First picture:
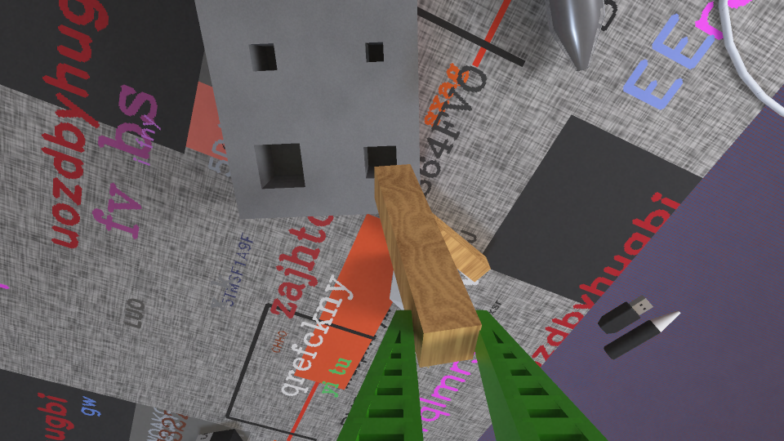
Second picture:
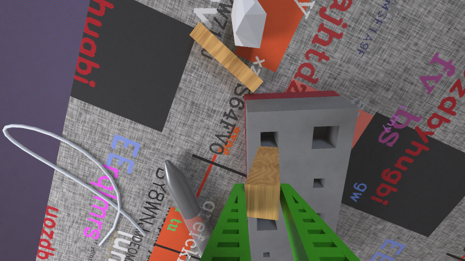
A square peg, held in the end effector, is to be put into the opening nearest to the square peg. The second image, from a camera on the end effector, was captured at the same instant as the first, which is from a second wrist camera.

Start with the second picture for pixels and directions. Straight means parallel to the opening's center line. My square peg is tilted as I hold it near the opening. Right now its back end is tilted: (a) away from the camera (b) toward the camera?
b
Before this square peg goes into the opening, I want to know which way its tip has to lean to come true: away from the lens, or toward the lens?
Toward the lens
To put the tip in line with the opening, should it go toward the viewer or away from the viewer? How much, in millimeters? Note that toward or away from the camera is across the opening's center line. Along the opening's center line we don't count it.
Away, 2.4 mm
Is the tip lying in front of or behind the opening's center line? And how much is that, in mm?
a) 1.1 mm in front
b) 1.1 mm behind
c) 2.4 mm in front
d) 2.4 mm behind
c
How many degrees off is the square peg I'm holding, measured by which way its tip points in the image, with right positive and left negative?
5°
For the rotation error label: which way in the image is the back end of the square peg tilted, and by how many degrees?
Left, 5°
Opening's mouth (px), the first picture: (380, 162)
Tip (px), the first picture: (392, 181)
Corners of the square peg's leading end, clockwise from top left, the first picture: (374, 166), (410, 164), (408, 194), (374, 197)
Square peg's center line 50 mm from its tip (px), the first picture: (420, 262)
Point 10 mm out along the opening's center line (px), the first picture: (380, 167)
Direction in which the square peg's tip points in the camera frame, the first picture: [-0.18, -0.61, 0.77]
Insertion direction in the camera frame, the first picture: [0.00, -0.38, 0.92]
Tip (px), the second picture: (268, 156)
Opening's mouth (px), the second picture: (269, 139)
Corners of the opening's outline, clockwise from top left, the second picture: (260, 132), (278, 131), (278, 147), (260, 147)
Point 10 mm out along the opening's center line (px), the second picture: (271, 144)
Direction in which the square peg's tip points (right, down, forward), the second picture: [0.18, -0.14, 0.97]
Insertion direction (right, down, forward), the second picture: [0.00, -0.41, 0.91]
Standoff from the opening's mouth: 30.3 mm
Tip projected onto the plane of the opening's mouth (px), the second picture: (263, 139)
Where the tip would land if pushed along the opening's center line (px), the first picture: (392, 163)
